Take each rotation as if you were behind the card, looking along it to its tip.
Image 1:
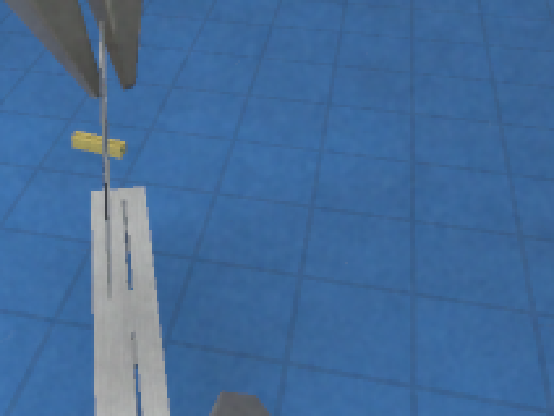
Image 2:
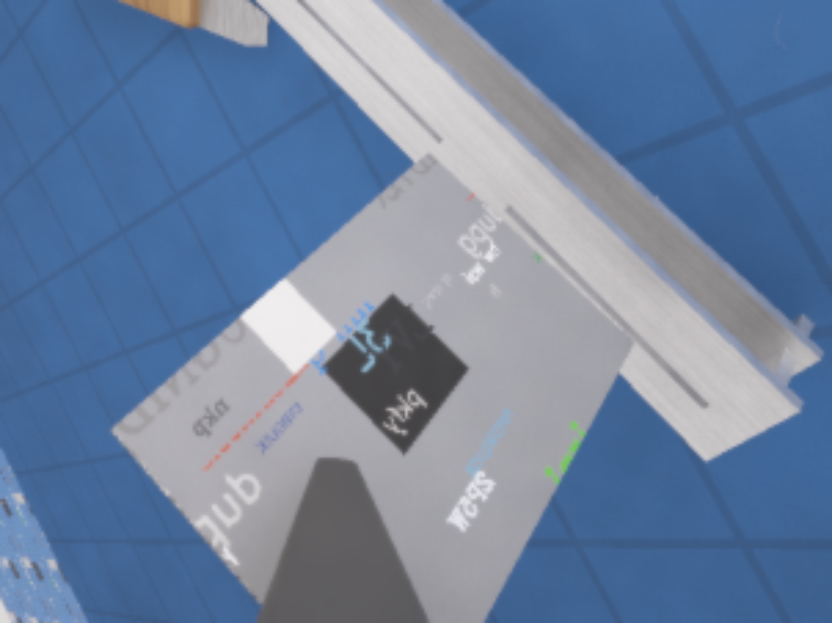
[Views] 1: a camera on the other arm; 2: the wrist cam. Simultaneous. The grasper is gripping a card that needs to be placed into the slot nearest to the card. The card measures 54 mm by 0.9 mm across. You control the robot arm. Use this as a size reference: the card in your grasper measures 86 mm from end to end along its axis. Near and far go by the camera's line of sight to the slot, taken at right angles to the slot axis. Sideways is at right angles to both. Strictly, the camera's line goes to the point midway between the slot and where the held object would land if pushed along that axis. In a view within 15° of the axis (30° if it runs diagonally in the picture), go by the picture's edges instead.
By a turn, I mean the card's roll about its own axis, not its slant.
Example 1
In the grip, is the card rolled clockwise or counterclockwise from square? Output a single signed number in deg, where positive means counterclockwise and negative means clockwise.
-23
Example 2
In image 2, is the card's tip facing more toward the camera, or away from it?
Away
